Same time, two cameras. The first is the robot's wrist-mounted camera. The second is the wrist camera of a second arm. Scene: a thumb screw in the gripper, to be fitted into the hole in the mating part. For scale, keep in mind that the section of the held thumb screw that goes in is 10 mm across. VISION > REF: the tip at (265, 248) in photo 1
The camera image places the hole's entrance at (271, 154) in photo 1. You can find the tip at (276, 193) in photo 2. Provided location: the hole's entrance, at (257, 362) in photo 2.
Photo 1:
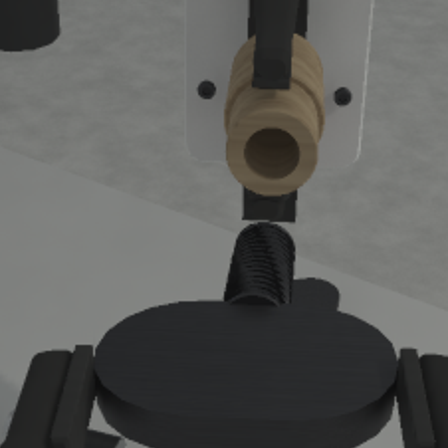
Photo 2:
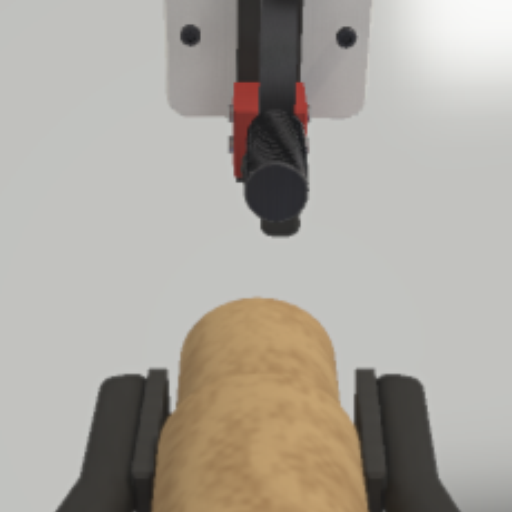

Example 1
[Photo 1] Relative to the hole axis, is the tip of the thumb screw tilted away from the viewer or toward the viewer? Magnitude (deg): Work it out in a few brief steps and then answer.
Tip at (265, 248)
30 mm back along its center line: (249, 349)
If it were straight, that would be at (258, 354)
The difference has a component of 3.7 px toward the viewer
At about 6.14 px/mm, that's 3.7 / 6.14 = 0.6 mm
Its tail end leans asin(0.6 / 30) = 1° that way, so its tip points away from the viewer
So: 1° away

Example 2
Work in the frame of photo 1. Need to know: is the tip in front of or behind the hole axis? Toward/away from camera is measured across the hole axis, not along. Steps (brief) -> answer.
Photo 1: tip at (265, 248), hole at (271, 154)
Photo 2: tip at (276, 193), hole at (257, 362)
Let g be the gap along the axis, d the offset away from photo 1's camera, and s the offset to the right in photo 1
s ≈ -0.1 mm
In photo 1 it looks 14.8 mm out along the axis: 0.4 g + 0.92 d = 14.8
In photo 2 it looks 25.1 mm out along the axis: 0.56 g - 0.02 d + 0.83 s = 25.1
Solving: g = 44.8 mm, d = -3.4 mm
So: In front

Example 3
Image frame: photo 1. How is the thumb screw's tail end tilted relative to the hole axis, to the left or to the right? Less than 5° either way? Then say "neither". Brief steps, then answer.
Tip at (265, 248)
30 mm back along its center line: (249, 349)
If it were straight, that would be at (258, 354)
The difference has a component of 8.4 px to the left
At about 7.41 px/mm, that's 8.4 / 7.41 = 1.1 mm
Its tail end leans asin(1.1 / 30) = 2° that way, so its tip points to the right
So: neither
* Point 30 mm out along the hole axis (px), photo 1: (267, 224)
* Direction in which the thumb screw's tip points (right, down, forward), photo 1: [0.06, -0.53, 0.85]
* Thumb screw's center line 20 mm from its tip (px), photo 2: (276, 142)
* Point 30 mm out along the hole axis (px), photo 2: (255, 240)
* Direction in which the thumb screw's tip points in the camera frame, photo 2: [0.01, 0.53, -0.85]
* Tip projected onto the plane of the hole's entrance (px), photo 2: (284, 361)
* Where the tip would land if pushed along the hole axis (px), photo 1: (272, 139)

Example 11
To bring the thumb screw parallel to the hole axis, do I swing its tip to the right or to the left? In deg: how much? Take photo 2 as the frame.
1° right
